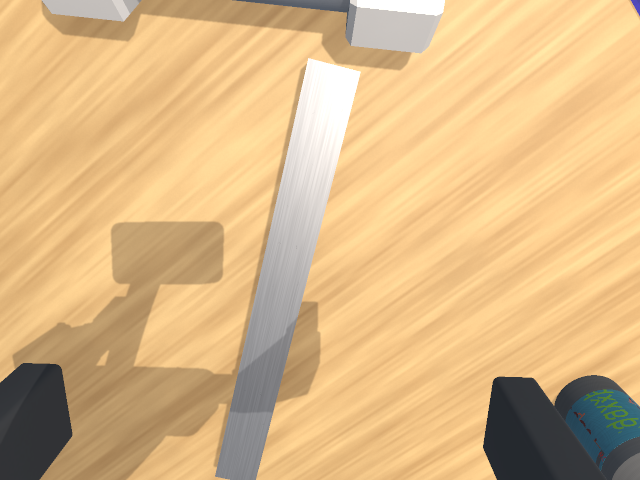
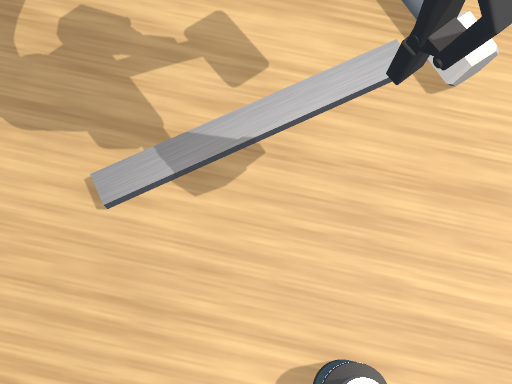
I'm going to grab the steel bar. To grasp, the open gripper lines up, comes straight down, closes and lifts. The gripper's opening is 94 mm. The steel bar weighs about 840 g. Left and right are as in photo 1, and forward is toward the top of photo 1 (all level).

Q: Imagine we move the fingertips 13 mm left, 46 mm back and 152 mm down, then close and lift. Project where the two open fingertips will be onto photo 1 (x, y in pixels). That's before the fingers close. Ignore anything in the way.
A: (202, 302) and (369, 306)

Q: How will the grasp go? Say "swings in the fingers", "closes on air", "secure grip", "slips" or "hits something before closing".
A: closes on air

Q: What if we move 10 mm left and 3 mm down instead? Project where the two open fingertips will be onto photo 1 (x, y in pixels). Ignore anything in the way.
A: (33, 393) and (441, 405)

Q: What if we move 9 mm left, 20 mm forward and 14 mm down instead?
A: (46, 295) and (437, 305)

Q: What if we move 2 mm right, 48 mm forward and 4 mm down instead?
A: (50, 185) and (515, 196)

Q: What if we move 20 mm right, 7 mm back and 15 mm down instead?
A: (178, 388) and (542, 398)
